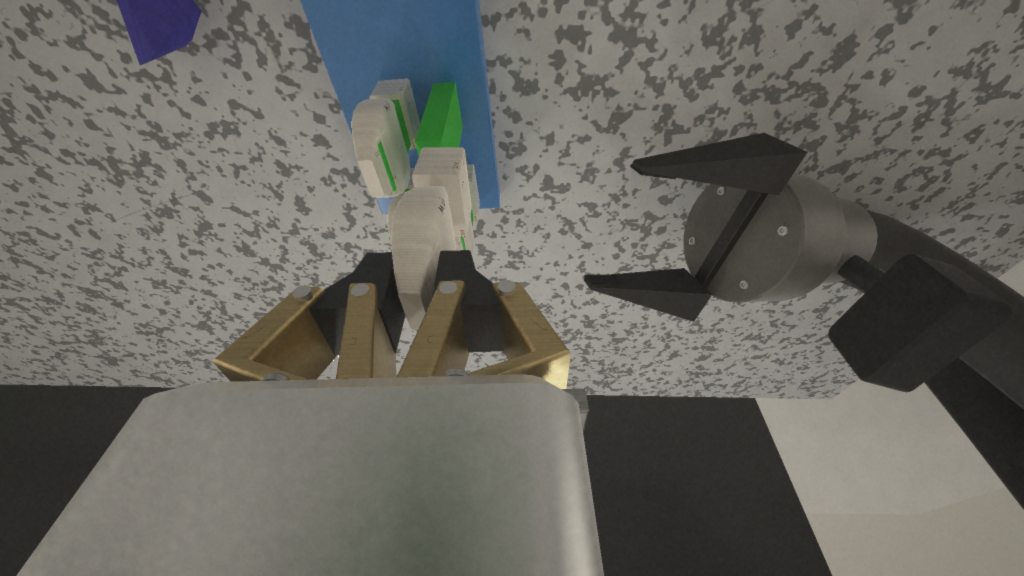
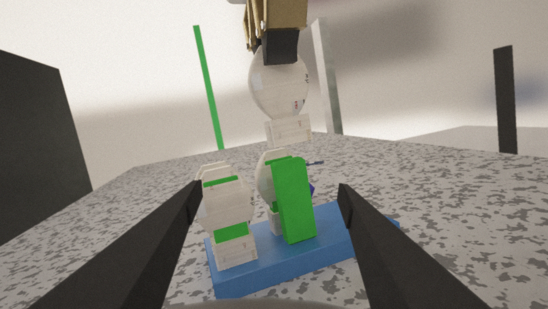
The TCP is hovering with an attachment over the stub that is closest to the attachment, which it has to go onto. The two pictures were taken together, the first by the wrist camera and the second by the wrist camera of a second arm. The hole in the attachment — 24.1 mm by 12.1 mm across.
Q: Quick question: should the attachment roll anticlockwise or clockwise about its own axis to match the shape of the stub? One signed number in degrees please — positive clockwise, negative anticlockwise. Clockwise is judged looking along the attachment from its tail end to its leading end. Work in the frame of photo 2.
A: -3

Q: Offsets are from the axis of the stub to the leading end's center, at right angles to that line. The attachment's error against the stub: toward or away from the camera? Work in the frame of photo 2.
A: Toward

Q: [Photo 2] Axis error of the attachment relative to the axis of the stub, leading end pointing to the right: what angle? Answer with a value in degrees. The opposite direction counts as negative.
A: 1

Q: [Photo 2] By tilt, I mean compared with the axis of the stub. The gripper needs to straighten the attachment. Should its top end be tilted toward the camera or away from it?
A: toward

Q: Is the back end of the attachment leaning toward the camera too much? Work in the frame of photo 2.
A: No

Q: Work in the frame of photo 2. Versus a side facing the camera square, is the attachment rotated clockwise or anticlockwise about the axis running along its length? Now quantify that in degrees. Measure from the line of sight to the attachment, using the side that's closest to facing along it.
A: Anticlockwise, 17 degrees
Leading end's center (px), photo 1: [448, 179]
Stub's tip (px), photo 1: [433, 168]
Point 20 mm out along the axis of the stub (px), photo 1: [427, 196]
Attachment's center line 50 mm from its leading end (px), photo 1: [425, 269]
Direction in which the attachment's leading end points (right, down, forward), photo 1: [0.04, -0.75, 0.66]
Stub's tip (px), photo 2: [287, 159]
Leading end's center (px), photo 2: [290, 143]
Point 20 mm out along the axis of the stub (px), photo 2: [282, 132]
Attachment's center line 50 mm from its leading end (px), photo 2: [276, 71]
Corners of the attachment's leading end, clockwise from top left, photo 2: [268, 147], [305, 139], [313, 139], [273, 148]
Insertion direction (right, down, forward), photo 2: [0.17, 0.97, 0.15]
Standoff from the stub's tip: 12 mm
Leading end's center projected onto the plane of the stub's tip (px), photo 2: [293, 160]
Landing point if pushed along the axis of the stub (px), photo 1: [451, 163]
